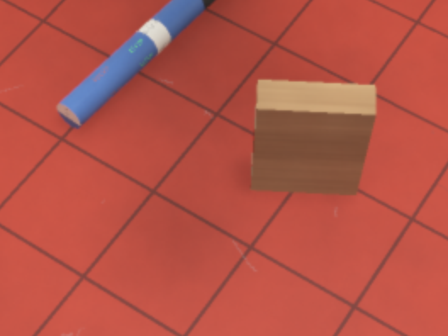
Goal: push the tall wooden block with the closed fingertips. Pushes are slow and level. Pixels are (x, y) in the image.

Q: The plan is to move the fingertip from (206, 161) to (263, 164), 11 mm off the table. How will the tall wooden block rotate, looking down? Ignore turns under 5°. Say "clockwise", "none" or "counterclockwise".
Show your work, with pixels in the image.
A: In the image, it goes mostly right.
The center of mass is at (309, 140). Projected to the push's height, it's at (305, 166).
The push's line passes through the center of mass.
Pushing right, through the center of mass, slides it with almost no turn.
Answer: none
